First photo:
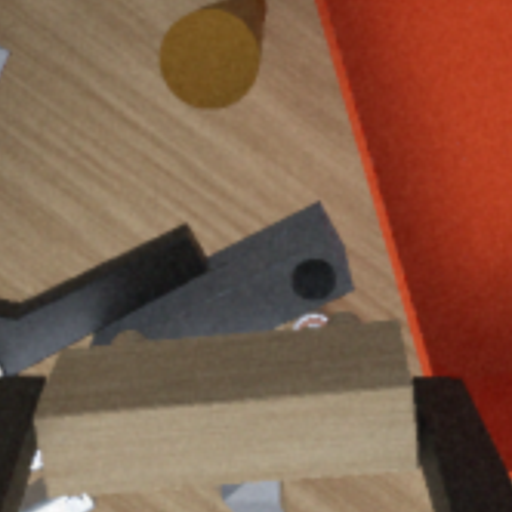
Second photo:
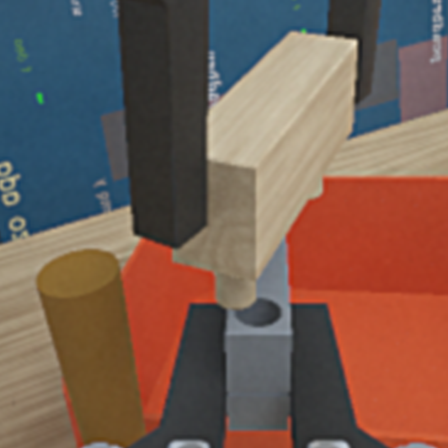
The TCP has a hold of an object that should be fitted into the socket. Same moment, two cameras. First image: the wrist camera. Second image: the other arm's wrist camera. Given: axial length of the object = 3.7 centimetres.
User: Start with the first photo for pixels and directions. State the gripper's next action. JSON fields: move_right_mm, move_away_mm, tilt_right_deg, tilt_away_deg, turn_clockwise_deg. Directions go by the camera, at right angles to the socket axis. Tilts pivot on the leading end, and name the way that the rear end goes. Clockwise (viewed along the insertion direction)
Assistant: {"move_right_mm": -3.9, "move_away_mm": -1.7, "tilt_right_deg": 2, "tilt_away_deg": -1, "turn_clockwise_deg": -21}

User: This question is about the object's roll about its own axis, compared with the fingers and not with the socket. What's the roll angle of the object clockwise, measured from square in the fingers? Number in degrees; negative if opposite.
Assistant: -8
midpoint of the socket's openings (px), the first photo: [218, 326]
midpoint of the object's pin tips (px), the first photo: [237, 337]
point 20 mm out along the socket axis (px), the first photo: [214, 376]
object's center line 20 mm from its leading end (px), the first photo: [231, 390]
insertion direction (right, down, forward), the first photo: [0.00, -0.29, 0.96]
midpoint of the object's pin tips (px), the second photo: [274, 239]
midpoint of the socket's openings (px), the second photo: [258, 250]
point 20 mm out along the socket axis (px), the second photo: [258, 168]
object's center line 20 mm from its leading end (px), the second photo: [275, 160]
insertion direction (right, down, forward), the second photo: [0.00, 0.92, 0.40]
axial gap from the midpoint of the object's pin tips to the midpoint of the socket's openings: 1.2 mm
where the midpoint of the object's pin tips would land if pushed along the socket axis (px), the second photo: [274, 244]
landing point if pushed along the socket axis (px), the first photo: [237, 334]

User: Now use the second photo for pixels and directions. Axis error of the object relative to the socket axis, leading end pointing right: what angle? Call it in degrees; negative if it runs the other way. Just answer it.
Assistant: 0

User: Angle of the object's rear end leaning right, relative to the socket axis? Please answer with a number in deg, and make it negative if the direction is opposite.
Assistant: 0
